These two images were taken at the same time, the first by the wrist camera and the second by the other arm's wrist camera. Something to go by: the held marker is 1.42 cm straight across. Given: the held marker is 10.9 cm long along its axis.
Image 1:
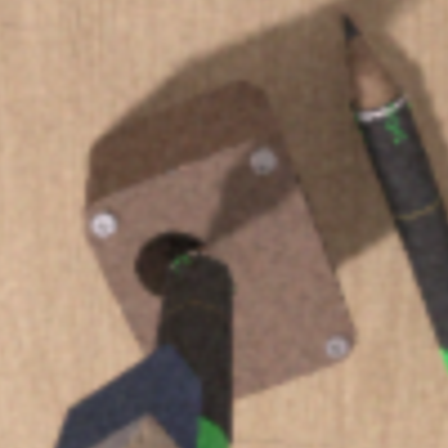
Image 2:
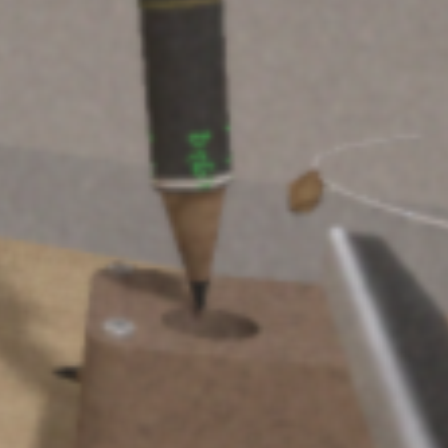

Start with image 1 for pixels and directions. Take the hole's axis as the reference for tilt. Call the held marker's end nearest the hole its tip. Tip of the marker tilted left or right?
Right
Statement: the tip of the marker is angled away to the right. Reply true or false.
true
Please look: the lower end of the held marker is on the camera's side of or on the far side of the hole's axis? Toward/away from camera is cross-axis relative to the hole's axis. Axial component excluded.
Camera's side
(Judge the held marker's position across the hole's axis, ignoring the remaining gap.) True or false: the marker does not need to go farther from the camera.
False
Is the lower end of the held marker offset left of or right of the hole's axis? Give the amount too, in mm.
7.0 mm right
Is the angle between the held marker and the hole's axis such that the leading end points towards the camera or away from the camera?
Away
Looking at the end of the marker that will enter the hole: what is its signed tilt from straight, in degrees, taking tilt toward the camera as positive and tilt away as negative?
-9°
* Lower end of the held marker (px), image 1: [203, 250]
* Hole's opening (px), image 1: [173, 266]
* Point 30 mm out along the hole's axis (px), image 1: [178, 333]
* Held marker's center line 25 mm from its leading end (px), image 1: [199, 287]
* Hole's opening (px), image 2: [210, 323]
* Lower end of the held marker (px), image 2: [200, 308]
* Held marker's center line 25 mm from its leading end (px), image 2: [191, 172]
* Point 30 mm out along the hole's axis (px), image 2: [230, 152]
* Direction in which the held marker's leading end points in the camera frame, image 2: [0.10, 0.95, 0.31]
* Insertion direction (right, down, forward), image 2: [-0.08, 0.95, 0.29]
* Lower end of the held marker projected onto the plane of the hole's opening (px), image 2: [200, 309]
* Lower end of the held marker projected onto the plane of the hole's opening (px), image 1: [202, 249]
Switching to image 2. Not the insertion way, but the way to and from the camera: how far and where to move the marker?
7.5 mm closer to the camera
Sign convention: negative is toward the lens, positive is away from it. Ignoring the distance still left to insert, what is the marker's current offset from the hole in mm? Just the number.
7.5
